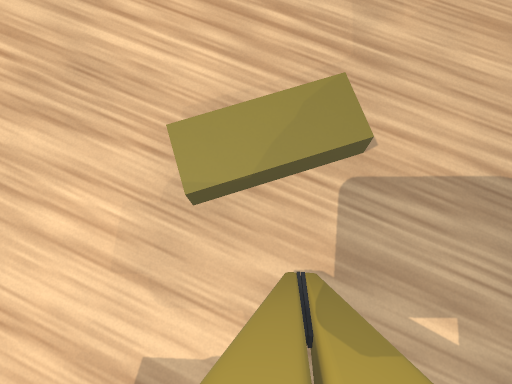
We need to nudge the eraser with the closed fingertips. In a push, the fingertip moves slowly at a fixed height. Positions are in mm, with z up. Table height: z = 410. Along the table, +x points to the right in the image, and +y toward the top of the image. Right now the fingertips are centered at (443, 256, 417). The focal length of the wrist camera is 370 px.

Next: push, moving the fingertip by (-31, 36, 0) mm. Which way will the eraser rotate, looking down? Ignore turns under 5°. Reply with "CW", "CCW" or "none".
CW
